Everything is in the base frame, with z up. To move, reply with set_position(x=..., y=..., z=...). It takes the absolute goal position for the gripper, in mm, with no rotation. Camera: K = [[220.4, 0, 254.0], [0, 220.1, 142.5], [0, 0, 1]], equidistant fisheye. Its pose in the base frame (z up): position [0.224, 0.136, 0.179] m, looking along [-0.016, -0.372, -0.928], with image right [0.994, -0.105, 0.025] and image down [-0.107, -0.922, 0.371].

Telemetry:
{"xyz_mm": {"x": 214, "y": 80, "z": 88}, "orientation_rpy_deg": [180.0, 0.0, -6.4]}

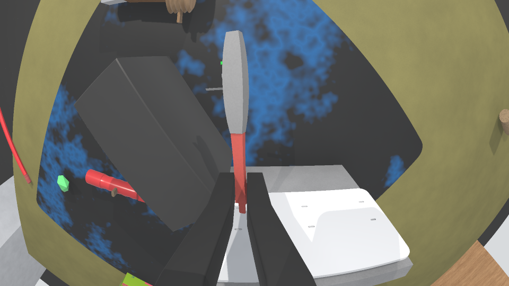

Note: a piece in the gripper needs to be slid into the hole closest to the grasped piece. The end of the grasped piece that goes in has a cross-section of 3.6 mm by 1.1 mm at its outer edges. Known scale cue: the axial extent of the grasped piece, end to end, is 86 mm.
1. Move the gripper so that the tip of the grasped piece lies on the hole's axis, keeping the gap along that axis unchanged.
set_position(x=212, y=80, z=89)
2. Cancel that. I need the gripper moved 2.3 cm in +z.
set_position(x=214, y=80, z=111)
